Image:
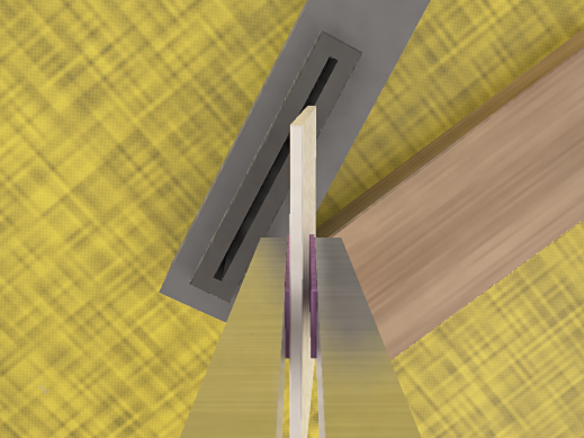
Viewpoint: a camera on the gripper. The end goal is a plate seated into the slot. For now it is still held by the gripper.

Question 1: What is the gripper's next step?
Tilt the plate's tail end 6.9° right and 3.7° away from the camera, pivoting on its leading end. Turn it 27.5° clockwise, as seen from its tail end. Move the plate 7.0 mm left and 16.2 mm toward the camera. Then slide it straight in.
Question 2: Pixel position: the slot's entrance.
(274, 171)
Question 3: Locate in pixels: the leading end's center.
(311, 236)
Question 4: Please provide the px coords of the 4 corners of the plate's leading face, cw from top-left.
(307, 108), (316, 108), (314, 358), (306, 358)
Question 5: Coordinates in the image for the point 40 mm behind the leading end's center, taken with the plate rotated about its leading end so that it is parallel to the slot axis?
(326, 310)
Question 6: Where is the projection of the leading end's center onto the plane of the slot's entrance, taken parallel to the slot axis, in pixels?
(308, 226)
